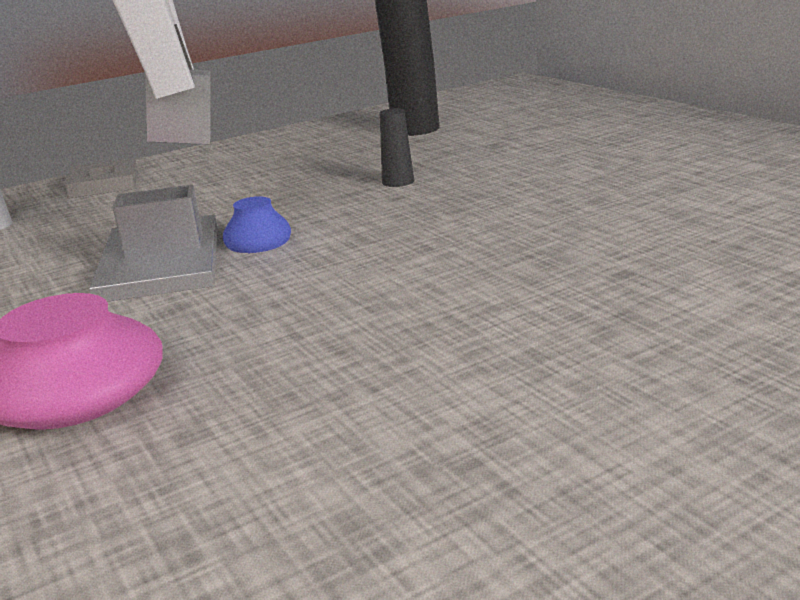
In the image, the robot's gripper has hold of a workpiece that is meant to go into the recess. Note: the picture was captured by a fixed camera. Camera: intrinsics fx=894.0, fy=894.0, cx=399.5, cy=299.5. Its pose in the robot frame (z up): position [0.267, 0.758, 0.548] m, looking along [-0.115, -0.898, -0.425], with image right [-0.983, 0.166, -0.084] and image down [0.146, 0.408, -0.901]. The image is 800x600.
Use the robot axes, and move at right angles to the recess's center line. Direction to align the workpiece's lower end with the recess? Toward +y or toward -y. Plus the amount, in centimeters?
0.16 cm +y
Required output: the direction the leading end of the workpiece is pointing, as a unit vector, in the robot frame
[0.17, -0.01, -0.99]
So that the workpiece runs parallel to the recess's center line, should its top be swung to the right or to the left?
left
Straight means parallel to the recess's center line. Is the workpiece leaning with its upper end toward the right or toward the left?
Its upper end is leaning toward the right.
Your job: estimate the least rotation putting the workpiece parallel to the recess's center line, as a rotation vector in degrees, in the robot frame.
[1, 10, 0]
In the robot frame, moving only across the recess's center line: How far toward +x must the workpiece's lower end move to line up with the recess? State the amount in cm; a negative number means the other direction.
2.07
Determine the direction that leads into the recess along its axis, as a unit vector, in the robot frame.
[0.00, 0.00, -1.00]
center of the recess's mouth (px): (153,195)
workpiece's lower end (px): (179,140)
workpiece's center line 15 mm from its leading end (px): (179,114)
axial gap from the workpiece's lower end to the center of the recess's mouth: 3.09 cm
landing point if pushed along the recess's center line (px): (189,190)
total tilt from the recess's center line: 10°
